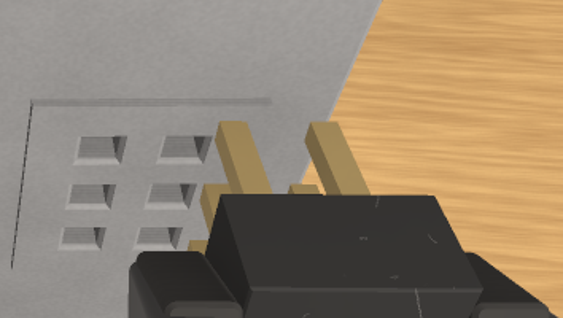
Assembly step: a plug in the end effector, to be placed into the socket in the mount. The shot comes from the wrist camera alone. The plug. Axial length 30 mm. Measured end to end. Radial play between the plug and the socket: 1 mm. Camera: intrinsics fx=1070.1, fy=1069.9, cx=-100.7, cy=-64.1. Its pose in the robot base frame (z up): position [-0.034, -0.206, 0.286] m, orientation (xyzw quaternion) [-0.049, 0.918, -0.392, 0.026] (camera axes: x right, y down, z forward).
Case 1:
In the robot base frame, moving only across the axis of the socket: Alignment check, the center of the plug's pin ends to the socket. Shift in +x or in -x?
+x
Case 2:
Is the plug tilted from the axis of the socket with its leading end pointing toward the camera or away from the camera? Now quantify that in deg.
away, 8°
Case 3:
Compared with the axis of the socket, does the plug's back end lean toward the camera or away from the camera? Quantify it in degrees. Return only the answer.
toward, 8°
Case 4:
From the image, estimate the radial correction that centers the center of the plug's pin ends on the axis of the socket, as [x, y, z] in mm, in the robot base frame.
[15.2, 1.7, -10.9]
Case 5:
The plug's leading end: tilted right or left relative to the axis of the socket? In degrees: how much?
left, 2°
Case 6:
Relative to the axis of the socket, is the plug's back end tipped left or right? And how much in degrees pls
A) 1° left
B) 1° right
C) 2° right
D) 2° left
C
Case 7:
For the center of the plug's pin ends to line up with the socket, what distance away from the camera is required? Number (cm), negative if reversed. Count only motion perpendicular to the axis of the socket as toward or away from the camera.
+0.60
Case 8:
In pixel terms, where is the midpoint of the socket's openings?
(129, 197)
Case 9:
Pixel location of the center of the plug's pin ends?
(257, 192)
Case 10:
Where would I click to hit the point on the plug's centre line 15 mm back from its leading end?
(289, 283)
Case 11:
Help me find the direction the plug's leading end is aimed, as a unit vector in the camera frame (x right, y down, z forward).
[0.00, -0.58, 0.82]
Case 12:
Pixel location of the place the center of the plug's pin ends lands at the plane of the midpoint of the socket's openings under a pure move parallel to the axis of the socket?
(246, 154)
